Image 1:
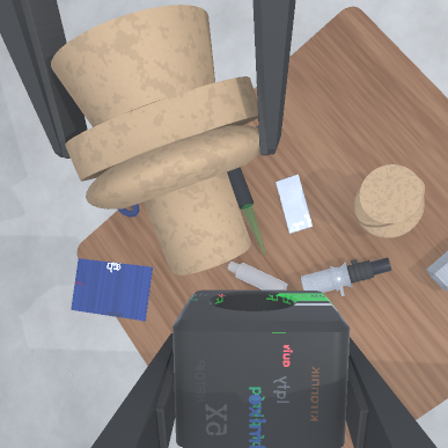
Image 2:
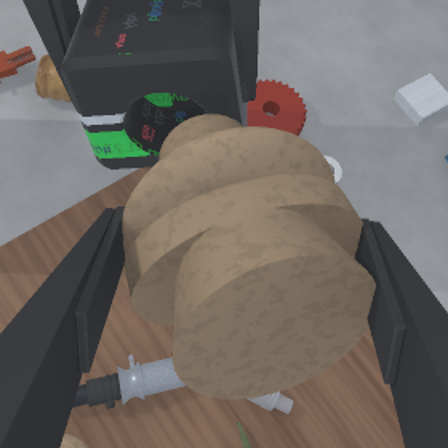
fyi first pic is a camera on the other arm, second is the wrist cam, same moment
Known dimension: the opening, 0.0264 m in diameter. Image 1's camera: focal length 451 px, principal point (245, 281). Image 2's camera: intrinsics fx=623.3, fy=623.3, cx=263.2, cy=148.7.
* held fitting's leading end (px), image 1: (212, 259)
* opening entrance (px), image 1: (252, 300)
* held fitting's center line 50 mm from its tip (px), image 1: (149, 92)
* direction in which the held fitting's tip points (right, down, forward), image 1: [0.33, 0.91, 0.25]
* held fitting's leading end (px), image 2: (204, 151)
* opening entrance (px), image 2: (167, 128)
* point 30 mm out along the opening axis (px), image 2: (154, 206)
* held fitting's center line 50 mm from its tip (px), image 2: (260, 286)
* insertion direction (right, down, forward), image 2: [0.01, -0.71, 0.71]
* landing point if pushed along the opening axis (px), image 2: (207, 118)
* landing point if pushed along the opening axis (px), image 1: (212, 302)
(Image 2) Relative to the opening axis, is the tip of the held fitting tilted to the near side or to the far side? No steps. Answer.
far side
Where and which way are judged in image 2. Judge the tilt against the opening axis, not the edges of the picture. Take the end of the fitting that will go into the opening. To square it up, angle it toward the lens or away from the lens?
Toward the lens
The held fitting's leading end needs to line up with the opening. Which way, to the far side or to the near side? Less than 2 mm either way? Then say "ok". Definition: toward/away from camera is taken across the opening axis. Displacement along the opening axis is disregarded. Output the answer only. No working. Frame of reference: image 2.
far side
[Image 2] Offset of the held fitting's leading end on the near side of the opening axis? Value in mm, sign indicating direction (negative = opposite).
+6
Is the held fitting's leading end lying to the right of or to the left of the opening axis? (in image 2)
right
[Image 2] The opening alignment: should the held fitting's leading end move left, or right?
left
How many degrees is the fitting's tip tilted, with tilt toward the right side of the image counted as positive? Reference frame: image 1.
19°
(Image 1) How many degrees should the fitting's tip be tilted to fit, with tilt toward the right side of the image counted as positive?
-19°
